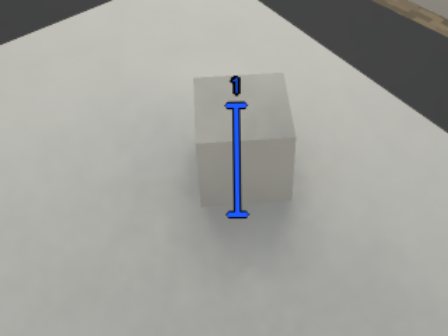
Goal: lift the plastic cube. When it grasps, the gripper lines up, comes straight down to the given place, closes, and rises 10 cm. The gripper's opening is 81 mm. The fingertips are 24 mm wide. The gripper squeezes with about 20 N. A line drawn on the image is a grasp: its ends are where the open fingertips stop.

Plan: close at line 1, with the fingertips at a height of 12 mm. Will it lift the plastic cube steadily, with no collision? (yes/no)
yes
